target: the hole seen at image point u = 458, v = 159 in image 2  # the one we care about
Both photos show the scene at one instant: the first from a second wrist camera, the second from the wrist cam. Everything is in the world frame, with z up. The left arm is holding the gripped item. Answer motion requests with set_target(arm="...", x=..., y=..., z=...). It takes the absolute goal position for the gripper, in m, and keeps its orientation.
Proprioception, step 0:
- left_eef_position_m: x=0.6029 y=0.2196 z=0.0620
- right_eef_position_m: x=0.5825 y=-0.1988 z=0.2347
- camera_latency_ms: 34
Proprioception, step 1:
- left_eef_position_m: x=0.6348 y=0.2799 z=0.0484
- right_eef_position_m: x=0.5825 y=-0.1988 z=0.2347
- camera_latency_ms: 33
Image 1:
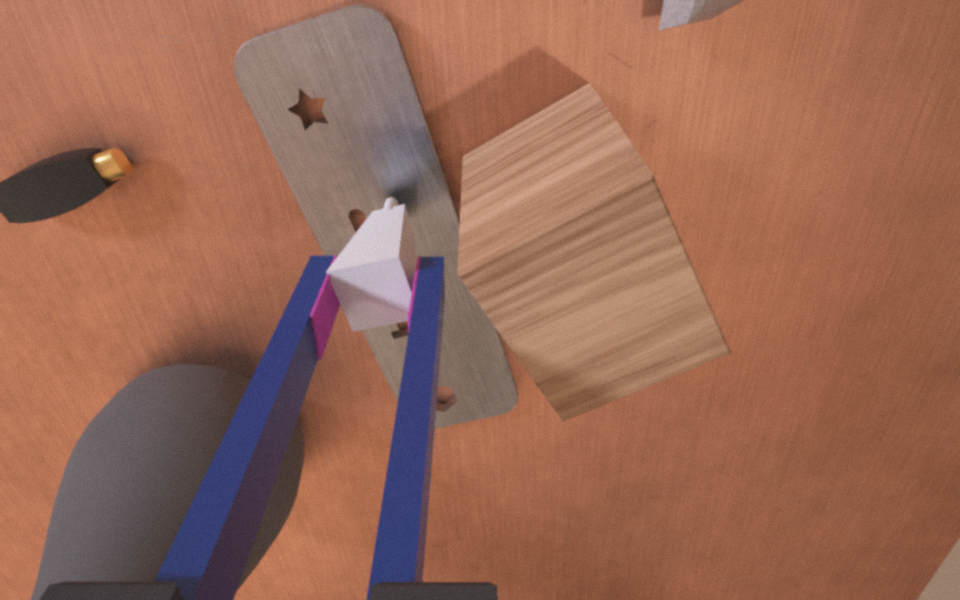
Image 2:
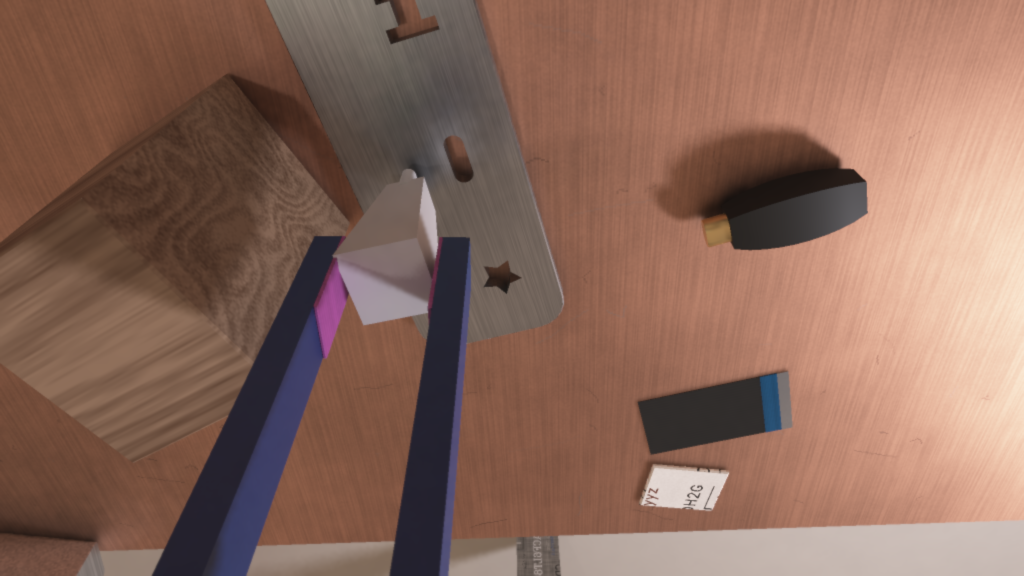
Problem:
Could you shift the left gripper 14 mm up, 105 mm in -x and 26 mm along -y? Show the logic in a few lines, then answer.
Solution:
Now at x=0.6348 y=0.2799 z=0.0484
Move by x=-0.1050 y=-0.0260 z=0.0140
x: 0.6348 - 0.1050 = 0.5298
y: 0.2799 - 0.0260 = 0.2539
z: 0.0484 + 0.0140 = 0.0624
Final answer: set_target(arm="left", x=0.5298, y=0.2539, z=0.0624)

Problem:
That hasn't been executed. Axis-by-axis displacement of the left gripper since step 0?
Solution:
x=0.0319 y=0.0603 z=-0.0136
